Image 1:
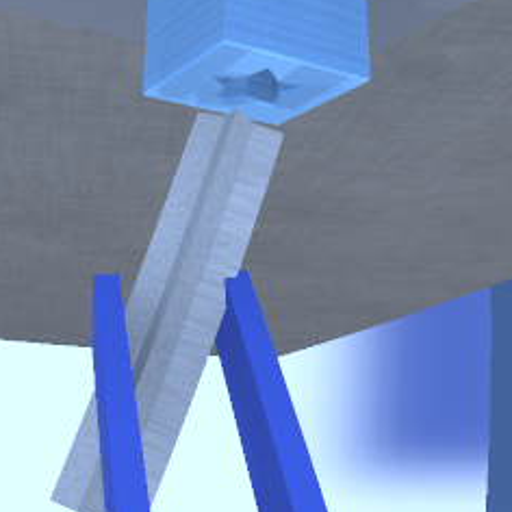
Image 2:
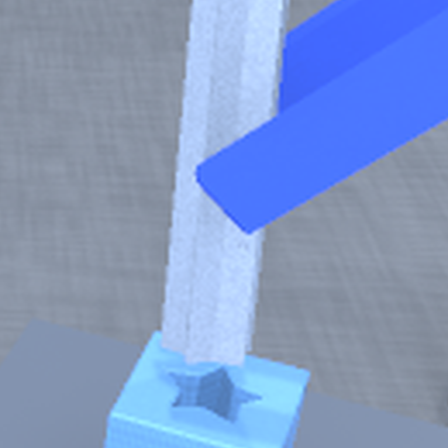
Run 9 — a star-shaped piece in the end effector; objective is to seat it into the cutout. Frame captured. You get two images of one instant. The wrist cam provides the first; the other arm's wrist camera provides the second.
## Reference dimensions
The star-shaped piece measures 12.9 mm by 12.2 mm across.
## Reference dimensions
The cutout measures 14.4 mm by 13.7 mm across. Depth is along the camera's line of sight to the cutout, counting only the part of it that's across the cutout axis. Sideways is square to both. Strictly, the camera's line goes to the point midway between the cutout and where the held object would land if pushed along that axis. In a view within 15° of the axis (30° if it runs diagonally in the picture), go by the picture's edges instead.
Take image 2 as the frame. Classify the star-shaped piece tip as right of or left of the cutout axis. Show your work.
Tip at (207, 353), cutout at (212, 390)
Gap along the axis ≈ 5.6 mm
Pushed straight in, it lands at (201, 384)
Its miss has a component of 11.3 px left
Scale that way ≈ 7.15 px/mm
Offset = 11.3 / 7.15 = 1.6 mm
So: left
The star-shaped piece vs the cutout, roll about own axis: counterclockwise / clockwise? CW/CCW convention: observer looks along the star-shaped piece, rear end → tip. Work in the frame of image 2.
counterclockwise
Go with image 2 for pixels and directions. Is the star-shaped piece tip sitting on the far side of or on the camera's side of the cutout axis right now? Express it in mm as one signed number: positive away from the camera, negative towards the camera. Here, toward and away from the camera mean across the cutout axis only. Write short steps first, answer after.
Image 2: tip at (207, 353), cutout at (212, 390)
Image 1: tip at (242, 128), cutout at (253, 89)
Let g be the gap along the axis, d the offset away from image 2's camera, and s the offset to the right in image 2
s ≈ -1.6 mm
In image 2 it looks 5.2 mm out along the axis: 0.82 g + 0.57 d = 5.2
In image 1 it looks -1.6 mm across the axis (right is positive): -0.91 d + 0.42 s = -1.6
Solving: g = 5.6 mm, d = 1.0 mm
So: 1.0
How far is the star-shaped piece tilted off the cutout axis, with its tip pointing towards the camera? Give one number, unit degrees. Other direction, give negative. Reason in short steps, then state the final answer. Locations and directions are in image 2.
If it were straight, the star-shaped piece would be seen about 57° from end-on
It's seen about 73° from end-on
Its rear end leans 73 - 57 = 16° away from the camera, so its tip points towards the camera
So: 16
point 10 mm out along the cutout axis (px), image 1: (252, 155)
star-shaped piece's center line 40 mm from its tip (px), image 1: (145, 396)
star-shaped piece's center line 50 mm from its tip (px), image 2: (242, 6)
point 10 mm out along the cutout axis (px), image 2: (223, 334)
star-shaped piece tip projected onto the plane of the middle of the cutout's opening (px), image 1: (242, 91)
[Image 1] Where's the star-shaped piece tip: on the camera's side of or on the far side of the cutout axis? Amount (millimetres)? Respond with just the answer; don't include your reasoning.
far side, 1.0 mm
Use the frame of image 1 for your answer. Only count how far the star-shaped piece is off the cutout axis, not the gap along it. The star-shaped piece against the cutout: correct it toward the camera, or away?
toward the camera
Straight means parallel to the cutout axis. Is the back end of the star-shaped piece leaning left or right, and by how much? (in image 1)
Left, 16°
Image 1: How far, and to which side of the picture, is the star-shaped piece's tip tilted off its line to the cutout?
16° to the right
